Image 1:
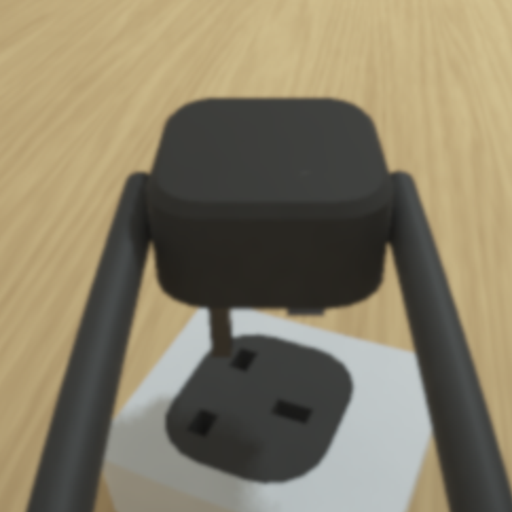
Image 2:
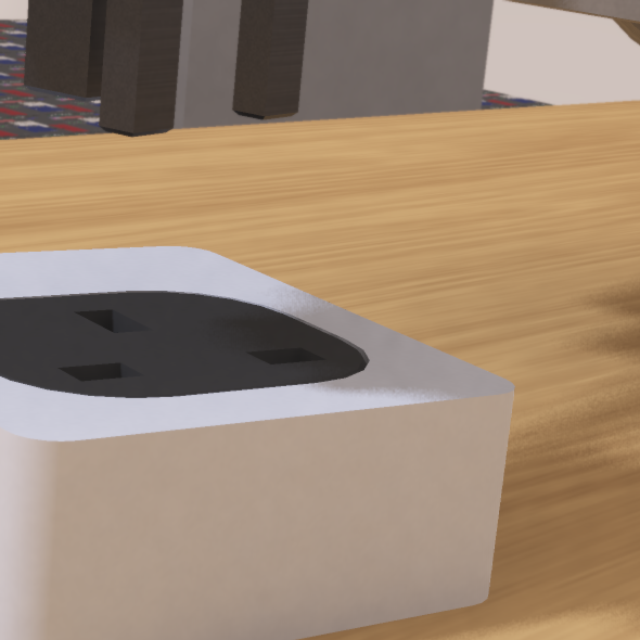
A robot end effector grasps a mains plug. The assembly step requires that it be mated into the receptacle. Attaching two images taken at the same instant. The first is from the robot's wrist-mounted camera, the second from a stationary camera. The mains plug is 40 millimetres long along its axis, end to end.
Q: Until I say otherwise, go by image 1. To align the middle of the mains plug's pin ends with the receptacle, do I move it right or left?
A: left
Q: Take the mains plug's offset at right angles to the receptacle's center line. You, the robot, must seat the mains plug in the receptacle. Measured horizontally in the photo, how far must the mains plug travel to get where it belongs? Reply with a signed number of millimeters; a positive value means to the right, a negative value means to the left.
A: -2.1 mm
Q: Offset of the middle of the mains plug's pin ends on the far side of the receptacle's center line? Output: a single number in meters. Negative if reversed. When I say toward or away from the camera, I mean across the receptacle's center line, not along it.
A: 0.0041
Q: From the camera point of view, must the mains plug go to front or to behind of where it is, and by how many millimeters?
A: To front, 4.1 mm
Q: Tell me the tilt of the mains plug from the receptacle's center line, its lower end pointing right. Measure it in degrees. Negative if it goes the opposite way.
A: 0
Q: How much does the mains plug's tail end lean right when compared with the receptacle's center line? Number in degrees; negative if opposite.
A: 0
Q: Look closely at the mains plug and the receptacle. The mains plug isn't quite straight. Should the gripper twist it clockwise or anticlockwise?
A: clockwise
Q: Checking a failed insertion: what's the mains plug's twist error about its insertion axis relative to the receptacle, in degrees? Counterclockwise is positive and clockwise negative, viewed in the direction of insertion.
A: 23°
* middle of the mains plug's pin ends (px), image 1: (269, 311)
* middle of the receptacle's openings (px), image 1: (261, 402)
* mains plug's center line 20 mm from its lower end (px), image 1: (269, 235)
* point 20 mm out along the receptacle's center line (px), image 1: (260, 340)
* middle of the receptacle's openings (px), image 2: (149, 339)
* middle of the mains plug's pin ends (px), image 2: (126, 107)
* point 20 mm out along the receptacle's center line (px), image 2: (163, 152)
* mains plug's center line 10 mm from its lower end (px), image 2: (133, 7)
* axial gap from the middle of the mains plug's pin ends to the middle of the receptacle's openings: 0.0246 m
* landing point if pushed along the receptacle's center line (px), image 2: (108, 341)
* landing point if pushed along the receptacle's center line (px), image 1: (270, 388)
